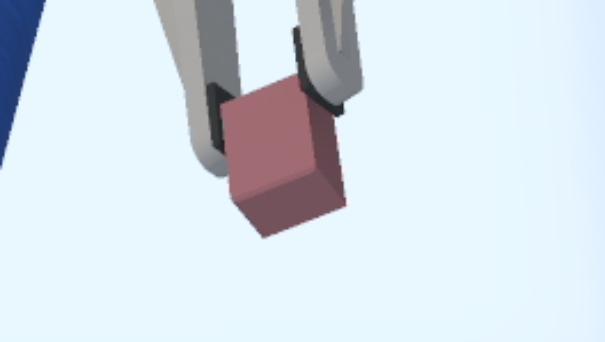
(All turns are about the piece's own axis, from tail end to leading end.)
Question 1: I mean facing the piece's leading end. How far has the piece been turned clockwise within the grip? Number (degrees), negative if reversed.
14
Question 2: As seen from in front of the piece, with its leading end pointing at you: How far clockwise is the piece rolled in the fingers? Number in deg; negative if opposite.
14
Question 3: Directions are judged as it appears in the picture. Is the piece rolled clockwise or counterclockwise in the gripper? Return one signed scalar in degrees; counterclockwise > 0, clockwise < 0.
-14
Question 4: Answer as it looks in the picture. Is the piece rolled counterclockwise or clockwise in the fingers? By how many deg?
Clockwise, 14 deg
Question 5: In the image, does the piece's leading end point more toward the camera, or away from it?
Toward
